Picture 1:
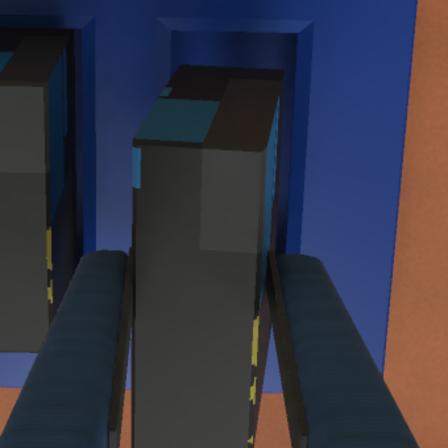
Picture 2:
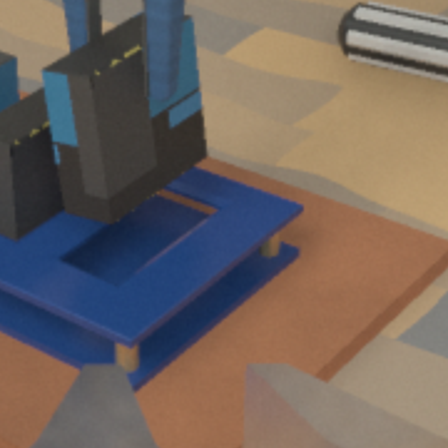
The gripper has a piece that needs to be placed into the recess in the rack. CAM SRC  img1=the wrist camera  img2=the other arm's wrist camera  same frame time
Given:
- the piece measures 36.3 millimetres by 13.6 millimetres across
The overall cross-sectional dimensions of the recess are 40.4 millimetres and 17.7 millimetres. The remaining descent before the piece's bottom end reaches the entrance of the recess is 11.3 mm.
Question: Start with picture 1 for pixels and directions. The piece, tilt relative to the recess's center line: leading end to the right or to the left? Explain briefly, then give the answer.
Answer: Leading end at (227, 198)
30 mm back along its center line: (200, 288)
If it were straight, that would be at (237, 289)
The difference has a component of 36.5 px to the left
At about 9.12 px/mm, that's 36.5 / 9.12 = 4.0 mm
Its tail end leans asin(4.0 / 30) = 8° that way, so its leading end points to the right
=> right

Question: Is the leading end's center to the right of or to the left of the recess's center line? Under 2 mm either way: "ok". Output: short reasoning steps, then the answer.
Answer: Leading end at (227, 198), recess at (229, 172)
Gap along the axis ≈ 11.3 mm
Pushed straight in, it lands at (224, 172)
Its miss has a component of 4.9 px to the left
Scale that way ≈ 6.96 px/mm
Offset = 4.9 / 6.96 = 0.7 mm
=> ok
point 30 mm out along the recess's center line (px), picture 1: (239, 250)
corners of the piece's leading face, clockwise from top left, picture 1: (184, 67), (281, 72), (268, 321), (178, 314)
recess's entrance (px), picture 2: (141, 228)
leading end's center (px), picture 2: (138, 185)
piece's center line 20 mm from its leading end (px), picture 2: (127, 106)
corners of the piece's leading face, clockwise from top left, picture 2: (68, 213), (162, 149), (204, 158), (111, 225)
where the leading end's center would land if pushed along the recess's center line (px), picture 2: (138, 227)
